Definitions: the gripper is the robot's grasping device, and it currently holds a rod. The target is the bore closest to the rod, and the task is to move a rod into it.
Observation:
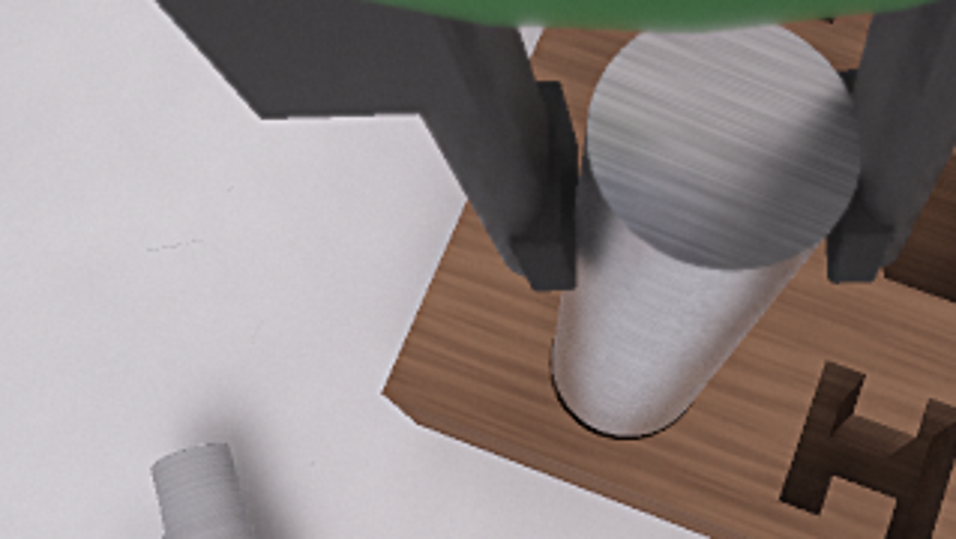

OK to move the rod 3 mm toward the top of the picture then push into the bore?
Not yet. Tilt the rod's back end 6° left, pivoting on its tip. Then make that move, and push it straight in.

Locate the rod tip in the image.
[627, 360]

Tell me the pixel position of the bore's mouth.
[626, 363]

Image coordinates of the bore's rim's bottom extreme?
[626, 440]

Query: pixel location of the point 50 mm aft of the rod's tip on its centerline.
[657, 293]

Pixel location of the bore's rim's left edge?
[549, 363]

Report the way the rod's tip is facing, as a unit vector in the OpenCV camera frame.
[-0.09, 0.30, 0.95]

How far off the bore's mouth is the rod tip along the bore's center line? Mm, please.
Hard to tell from nearly end-on: about 5 to 32 mm. A look from the side would settle it.

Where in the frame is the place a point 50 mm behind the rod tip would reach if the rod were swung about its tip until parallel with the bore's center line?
[623, 293]

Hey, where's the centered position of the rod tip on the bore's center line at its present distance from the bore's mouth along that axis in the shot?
[624, 342]

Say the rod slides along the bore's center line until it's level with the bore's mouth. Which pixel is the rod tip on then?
[629, 379]

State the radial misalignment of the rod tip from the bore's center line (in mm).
4 mm
